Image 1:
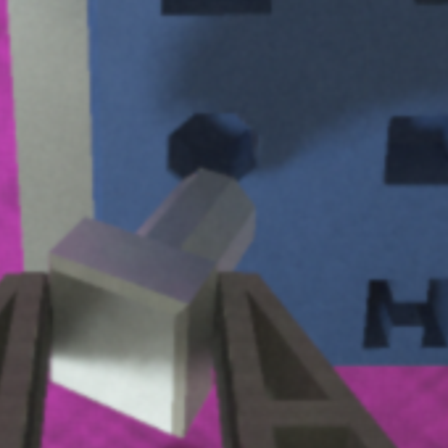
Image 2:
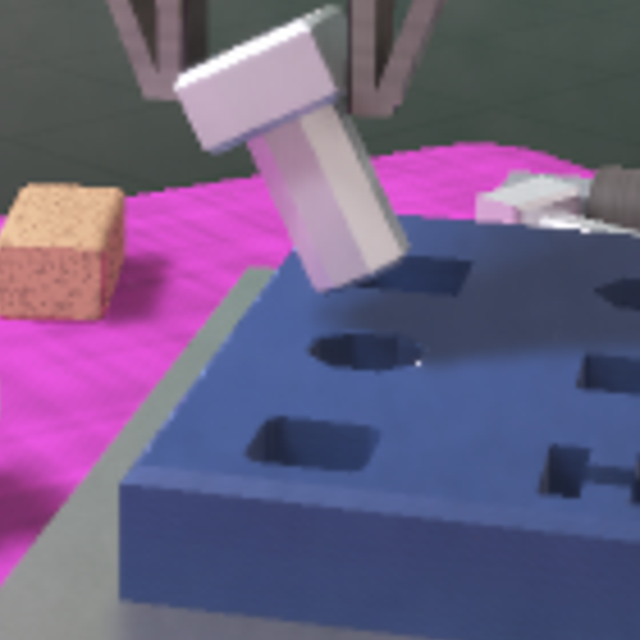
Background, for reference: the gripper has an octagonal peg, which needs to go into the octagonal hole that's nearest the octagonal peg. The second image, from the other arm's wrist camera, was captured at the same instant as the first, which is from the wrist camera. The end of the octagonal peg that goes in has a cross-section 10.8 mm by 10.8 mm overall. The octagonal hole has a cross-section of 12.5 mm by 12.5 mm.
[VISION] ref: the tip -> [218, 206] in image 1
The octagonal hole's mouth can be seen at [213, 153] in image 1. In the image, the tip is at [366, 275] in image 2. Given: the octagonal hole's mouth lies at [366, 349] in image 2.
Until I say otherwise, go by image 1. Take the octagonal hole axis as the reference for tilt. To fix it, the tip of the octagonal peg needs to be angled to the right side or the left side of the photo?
It needs to be angled to the left side.
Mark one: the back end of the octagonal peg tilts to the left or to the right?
left
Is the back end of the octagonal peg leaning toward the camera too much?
Yes
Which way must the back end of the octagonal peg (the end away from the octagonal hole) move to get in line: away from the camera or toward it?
Away from the camera
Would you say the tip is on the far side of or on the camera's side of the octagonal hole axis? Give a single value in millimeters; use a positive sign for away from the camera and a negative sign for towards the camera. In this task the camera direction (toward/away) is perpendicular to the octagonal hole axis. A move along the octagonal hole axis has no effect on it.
+2
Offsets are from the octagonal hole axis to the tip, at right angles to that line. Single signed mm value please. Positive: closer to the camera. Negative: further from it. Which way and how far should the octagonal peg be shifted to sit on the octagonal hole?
2
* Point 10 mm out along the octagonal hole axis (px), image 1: [219, 198]
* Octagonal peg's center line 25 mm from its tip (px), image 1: [128, 326]
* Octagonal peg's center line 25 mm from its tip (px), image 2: [271, 71]
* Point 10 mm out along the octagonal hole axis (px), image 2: [369, 265]
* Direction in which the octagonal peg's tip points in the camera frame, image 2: [0.42, 0.90, 0.08]
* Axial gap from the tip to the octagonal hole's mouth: 9 mm
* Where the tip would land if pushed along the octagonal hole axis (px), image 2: [363, 354]
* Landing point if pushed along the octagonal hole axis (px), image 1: [212, 163]
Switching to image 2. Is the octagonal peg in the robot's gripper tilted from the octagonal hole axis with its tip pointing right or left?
Right
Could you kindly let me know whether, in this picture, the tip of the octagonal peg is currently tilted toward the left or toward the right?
The tip is tilted toward the right.
